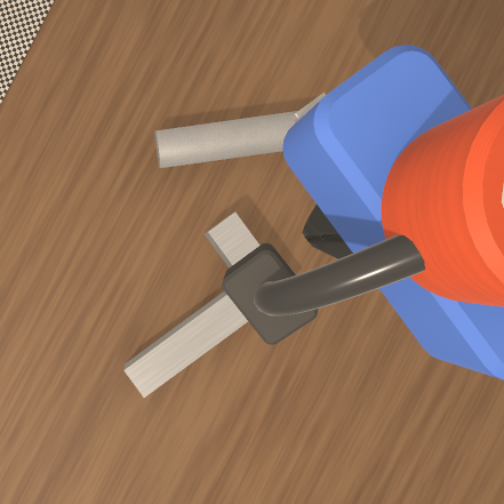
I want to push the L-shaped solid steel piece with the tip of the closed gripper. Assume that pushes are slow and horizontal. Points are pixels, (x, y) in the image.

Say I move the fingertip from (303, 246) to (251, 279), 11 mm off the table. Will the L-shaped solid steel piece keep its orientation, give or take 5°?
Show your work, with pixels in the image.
In the image, it goes mostly left.
The center of mass is at (213, 307).
The push's line passes through the center of mass.
Pushing left, through the center of mass, slides it with almost no turn.
Answer: Yes
